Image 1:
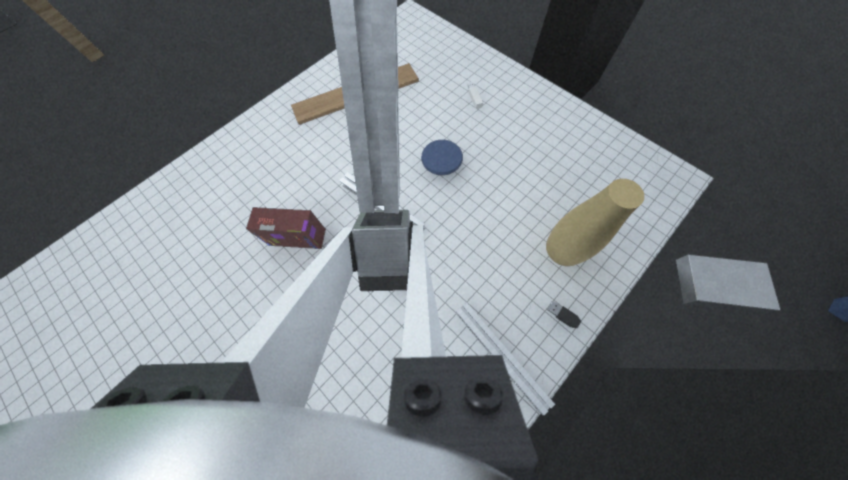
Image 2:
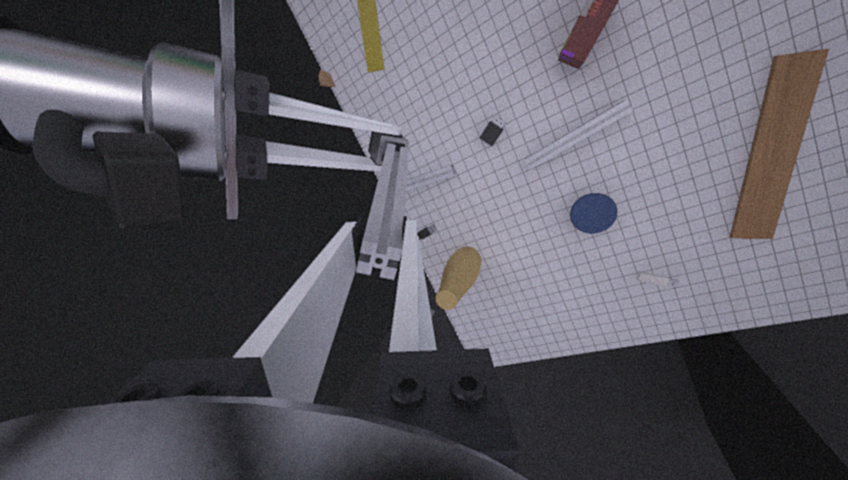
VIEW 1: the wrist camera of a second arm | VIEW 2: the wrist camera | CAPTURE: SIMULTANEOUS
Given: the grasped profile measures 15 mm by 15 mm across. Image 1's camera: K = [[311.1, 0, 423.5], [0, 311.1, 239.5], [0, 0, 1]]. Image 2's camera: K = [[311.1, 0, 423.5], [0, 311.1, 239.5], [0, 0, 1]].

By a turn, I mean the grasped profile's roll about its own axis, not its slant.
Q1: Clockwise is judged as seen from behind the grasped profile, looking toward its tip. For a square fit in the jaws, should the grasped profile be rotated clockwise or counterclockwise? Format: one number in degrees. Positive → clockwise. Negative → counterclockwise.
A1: -17

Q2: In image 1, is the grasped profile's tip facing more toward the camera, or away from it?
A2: Away
